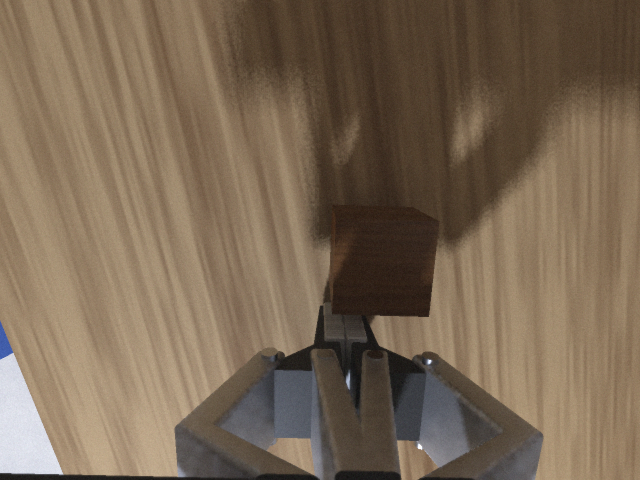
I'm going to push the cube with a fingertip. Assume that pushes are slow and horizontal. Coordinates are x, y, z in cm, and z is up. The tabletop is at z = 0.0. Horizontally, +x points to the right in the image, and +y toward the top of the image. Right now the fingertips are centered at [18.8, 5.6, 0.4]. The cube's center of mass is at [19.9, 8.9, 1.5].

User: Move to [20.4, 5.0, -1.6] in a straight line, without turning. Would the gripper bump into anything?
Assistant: Yes.
